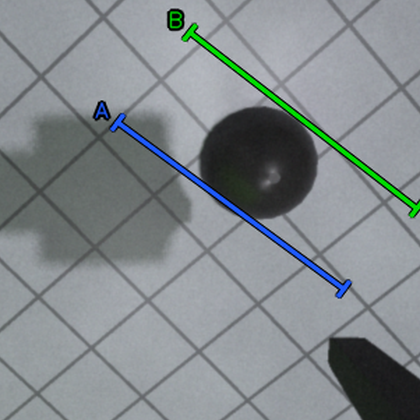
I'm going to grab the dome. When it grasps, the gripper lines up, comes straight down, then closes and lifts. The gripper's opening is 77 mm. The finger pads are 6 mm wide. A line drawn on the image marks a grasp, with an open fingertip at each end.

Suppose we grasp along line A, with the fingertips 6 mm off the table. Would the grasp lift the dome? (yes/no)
no
